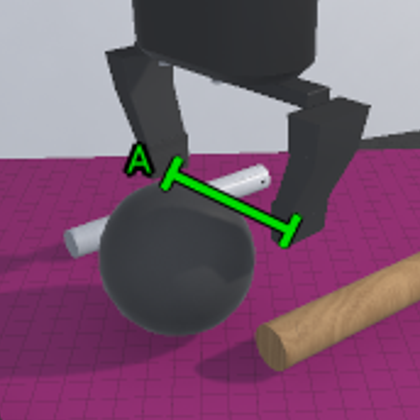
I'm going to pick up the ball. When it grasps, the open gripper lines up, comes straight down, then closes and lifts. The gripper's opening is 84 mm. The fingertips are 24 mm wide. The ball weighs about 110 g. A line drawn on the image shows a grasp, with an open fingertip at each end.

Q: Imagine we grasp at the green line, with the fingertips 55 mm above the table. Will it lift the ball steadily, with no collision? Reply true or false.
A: false
